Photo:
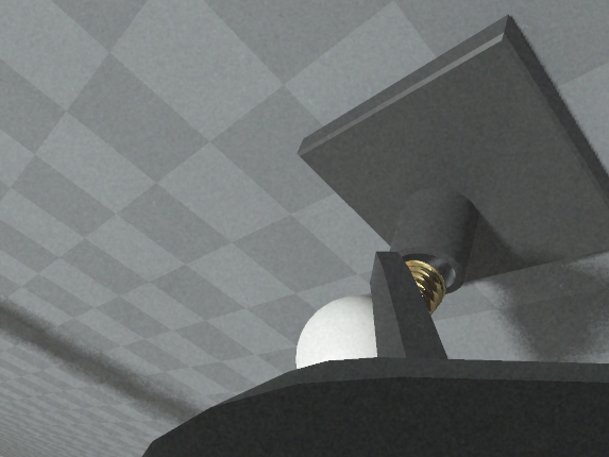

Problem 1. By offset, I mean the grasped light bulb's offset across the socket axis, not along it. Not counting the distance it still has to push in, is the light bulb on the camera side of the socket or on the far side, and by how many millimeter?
On the camera side, 1.2 mm.
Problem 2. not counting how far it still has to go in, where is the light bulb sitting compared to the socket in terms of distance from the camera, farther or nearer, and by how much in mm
nearer, 1.2 mm
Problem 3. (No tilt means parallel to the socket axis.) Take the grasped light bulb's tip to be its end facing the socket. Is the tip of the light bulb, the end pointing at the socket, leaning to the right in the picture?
Yes
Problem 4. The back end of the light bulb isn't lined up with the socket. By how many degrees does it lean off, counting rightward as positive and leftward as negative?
-16°
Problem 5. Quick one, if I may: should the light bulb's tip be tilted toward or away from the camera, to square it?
Toward
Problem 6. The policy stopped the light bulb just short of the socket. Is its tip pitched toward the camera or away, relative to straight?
Its tip is pitched away from the camera.
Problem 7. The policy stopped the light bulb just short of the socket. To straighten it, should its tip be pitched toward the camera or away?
Its tip should be pitched toward the camera.
